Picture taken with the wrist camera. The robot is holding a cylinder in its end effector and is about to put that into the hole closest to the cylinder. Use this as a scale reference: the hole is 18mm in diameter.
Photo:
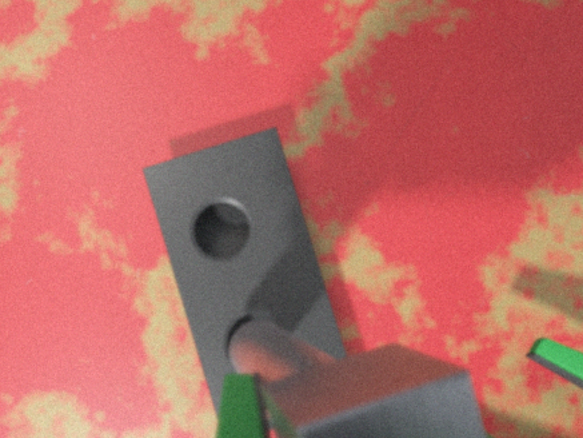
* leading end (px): [259, 350]
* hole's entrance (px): [255, 342]
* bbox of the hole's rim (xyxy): [227, 313, 284, 370]
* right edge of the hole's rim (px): [284, 342]
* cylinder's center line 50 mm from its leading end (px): [326, 411]
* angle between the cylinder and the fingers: 20 degrees
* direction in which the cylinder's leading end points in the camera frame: [-0.13, -0.01, 0.99]
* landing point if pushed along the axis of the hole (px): [255, 342]
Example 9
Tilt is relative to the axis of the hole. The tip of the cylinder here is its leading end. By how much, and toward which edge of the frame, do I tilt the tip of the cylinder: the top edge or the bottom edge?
2° toward the bottom edge
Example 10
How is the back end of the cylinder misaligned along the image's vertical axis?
Tilted down
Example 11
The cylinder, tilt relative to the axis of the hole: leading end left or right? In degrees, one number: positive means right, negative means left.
-9
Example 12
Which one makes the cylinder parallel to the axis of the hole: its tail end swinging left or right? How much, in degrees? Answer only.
left, 9 degrees
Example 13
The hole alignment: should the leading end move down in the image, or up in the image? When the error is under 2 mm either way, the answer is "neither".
neither
